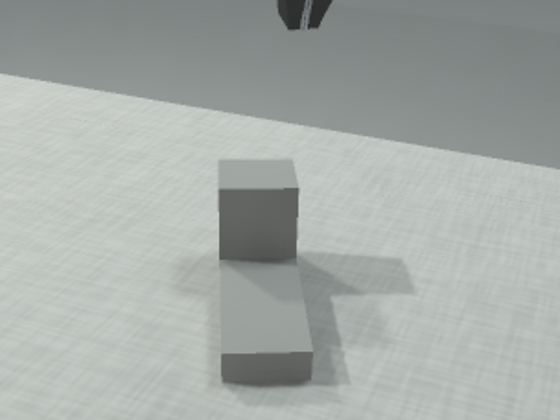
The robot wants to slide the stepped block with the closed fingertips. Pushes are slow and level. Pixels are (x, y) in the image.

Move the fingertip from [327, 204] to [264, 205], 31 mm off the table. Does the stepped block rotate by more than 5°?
Yes.
